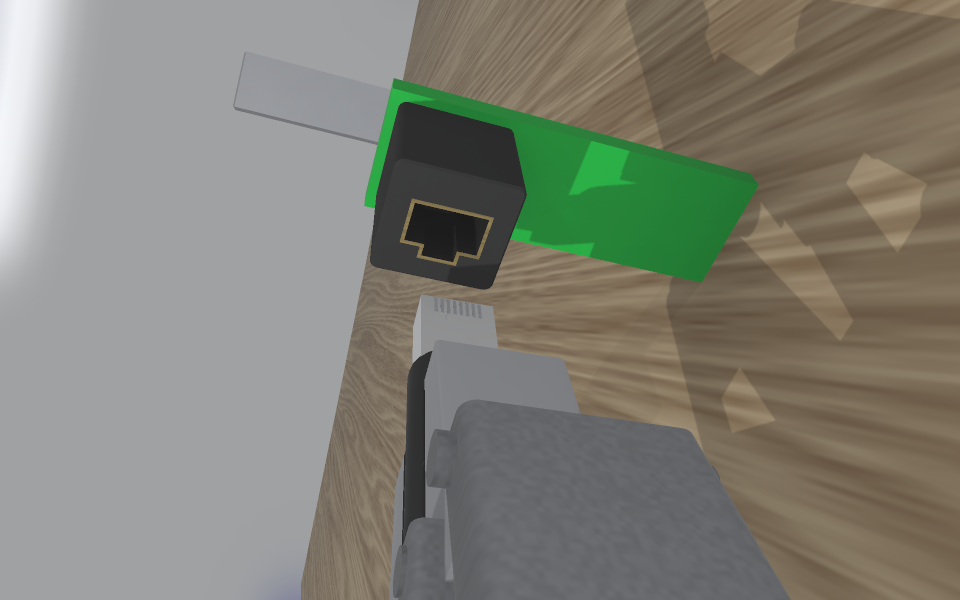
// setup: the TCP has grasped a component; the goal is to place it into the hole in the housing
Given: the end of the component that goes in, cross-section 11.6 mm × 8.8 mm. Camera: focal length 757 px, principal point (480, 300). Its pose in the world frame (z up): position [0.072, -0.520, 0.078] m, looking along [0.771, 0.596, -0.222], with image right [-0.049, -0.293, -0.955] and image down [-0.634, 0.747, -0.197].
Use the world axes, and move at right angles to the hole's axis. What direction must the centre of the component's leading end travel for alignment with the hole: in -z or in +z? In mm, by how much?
+z, 4.0 mm
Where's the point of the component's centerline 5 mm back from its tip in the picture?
(453, 335)
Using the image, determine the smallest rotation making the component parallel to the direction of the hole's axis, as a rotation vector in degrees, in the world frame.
[0, 0, -2]
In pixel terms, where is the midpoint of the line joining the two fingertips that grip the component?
(474, 428)
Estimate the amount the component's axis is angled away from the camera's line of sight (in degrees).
37 degrees
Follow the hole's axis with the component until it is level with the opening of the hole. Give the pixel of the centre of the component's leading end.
(451, 290)
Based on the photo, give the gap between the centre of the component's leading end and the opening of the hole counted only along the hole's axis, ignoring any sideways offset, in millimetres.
6.9 mm
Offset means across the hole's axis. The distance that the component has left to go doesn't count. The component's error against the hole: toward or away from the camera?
Away
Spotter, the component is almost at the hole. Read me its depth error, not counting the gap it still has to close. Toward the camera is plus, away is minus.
-11.9 mm
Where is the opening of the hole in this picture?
(446, 229)
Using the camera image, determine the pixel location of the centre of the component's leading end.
(452, 315)
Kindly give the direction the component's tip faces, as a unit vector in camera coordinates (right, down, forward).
[-0.06, -0.59, 0.81]
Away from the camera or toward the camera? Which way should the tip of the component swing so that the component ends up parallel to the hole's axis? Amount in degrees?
Toward, 2 degrees
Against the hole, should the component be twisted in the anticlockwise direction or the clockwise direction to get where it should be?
clockwise
